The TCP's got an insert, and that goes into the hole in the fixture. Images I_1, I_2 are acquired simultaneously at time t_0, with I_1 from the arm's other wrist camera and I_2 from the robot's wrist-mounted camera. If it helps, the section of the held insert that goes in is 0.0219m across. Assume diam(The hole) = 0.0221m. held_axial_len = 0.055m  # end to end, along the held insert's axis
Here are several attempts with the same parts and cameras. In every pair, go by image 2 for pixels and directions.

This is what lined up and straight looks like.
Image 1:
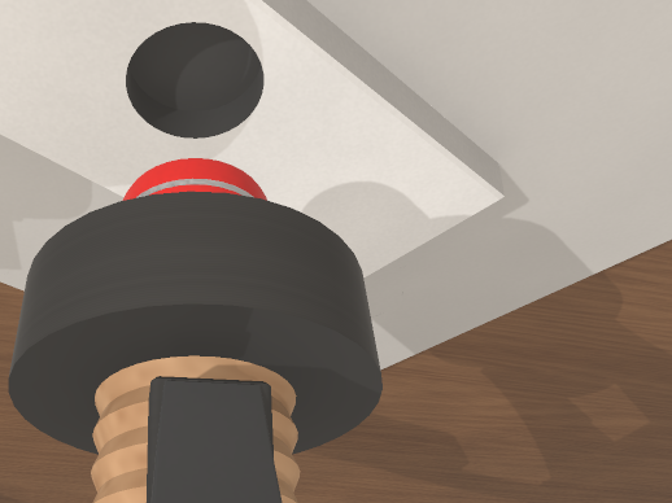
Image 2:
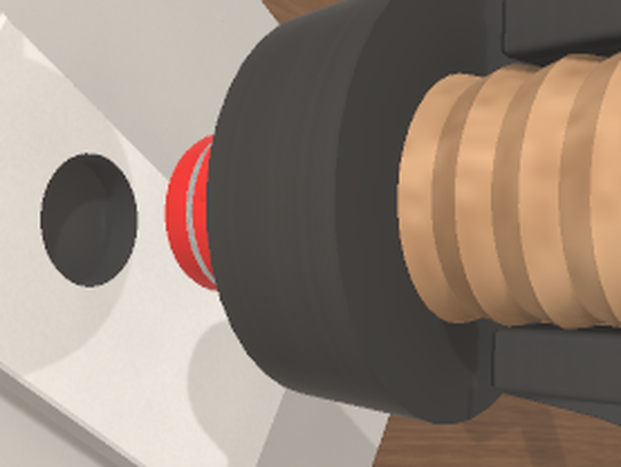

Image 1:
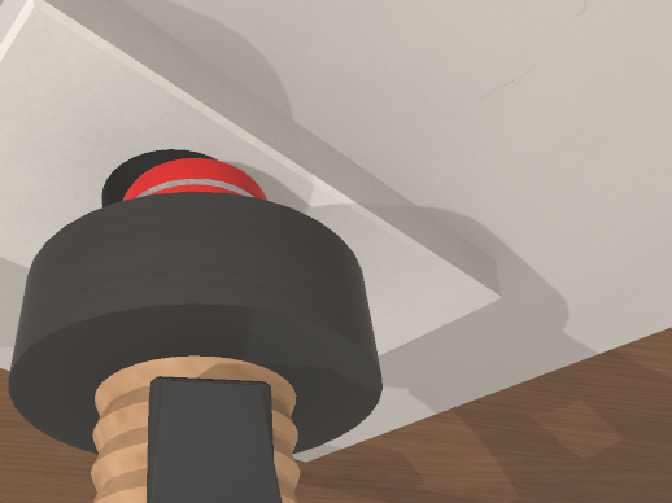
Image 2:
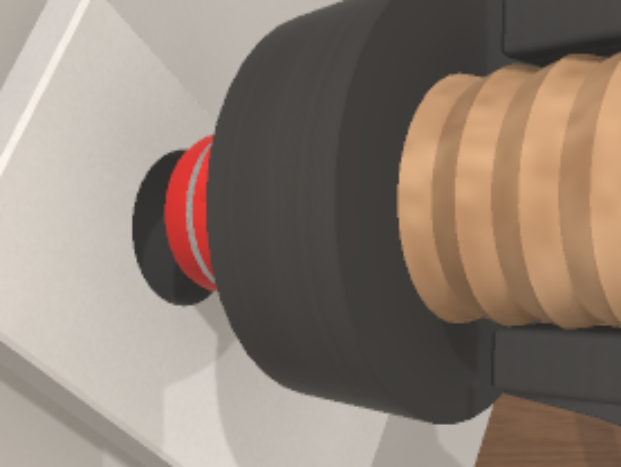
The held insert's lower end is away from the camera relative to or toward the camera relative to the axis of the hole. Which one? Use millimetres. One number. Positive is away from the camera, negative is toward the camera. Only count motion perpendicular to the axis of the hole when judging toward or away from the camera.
+3.0

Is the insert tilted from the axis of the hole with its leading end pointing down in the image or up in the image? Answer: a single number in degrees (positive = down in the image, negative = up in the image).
0

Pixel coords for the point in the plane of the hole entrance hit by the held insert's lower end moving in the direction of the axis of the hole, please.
(200, 214)

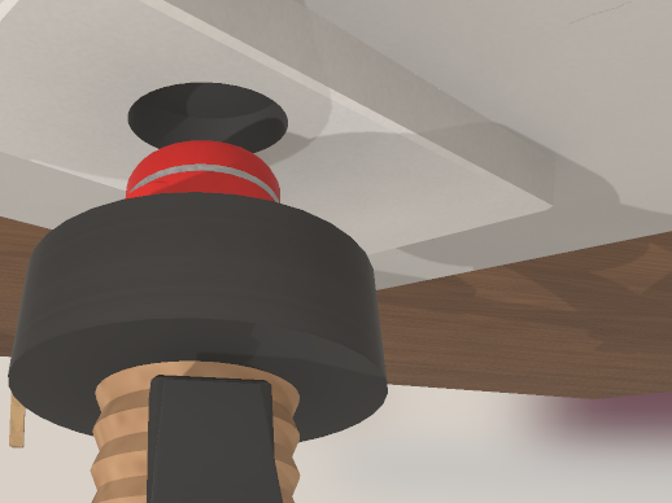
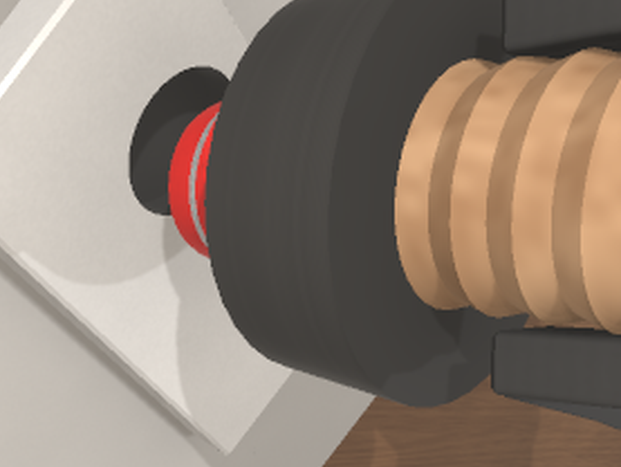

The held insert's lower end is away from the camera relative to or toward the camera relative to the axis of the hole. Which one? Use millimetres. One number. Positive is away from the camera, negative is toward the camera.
+0.6

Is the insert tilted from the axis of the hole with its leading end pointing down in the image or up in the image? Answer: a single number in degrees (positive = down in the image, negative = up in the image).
+14

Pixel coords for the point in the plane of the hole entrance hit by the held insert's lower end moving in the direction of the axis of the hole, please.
(179, 167)

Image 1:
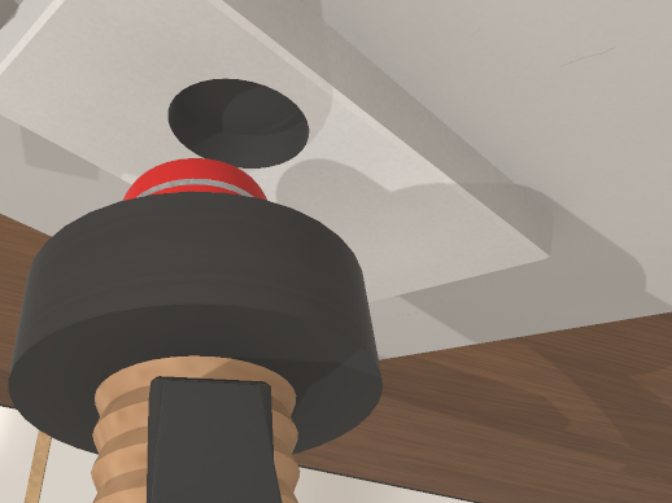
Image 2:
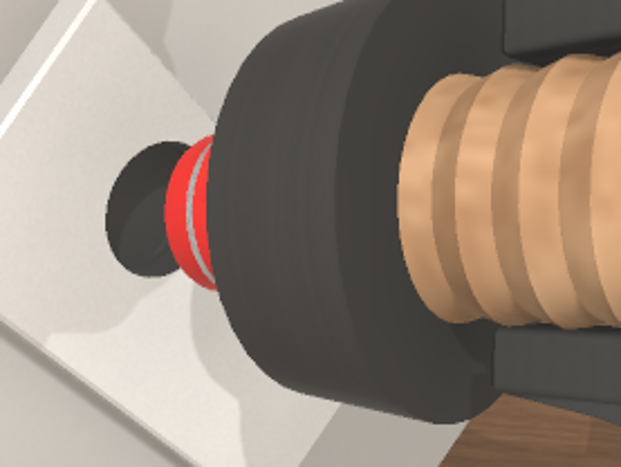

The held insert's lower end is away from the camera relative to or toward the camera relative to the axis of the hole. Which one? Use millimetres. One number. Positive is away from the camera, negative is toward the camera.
-4.5

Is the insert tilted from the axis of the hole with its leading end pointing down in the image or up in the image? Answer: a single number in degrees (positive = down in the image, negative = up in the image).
+14

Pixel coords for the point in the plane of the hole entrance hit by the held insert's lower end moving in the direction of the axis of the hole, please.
(143, 196)

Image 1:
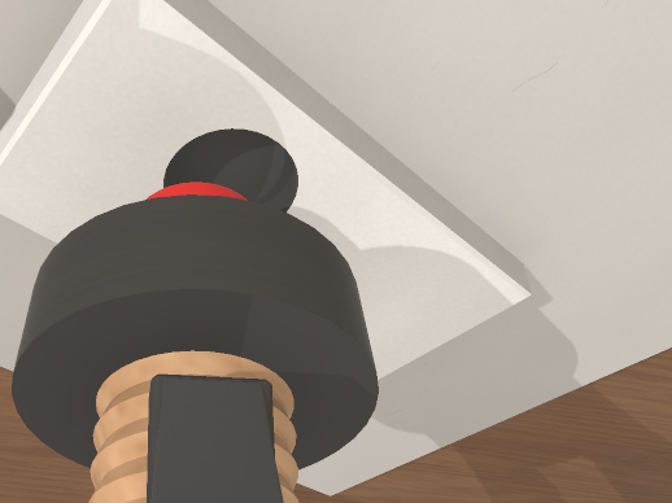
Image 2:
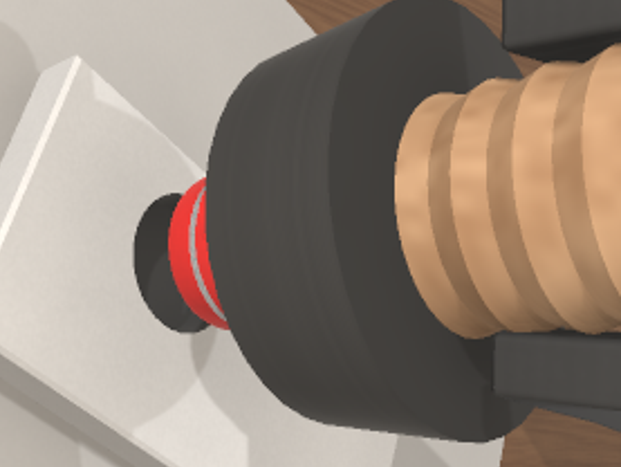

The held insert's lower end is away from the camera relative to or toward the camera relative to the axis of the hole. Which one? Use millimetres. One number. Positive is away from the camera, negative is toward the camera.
-5.6

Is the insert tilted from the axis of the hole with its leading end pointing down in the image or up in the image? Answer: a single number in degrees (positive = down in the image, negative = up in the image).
0

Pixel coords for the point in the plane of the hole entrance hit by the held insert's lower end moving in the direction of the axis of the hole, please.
(158, 263)
